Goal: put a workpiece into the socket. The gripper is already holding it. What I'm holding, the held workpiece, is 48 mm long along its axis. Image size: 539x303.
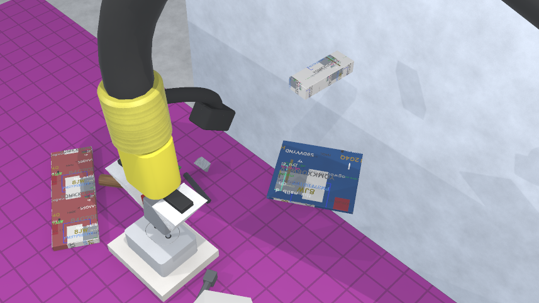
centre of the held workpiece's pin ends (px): [162, 230]
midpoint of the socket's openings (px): [162, 231]
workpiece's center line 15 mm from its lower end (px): [162, 222]
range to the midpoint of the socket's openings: 65.5 cm
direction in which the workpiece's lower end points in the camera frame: [-0.08, 0.67, 0.73]
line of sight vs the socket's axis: 38°
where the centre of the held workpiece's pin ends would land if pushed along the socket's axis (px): [162, 231]
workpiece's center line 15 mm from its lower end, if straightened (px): [160, 222]
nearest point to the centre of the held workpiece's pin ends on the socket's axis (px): [162, 230]
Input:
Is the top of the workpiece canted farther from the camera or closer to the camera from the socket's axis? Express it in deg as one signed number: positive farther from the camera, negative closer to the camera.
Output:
-2
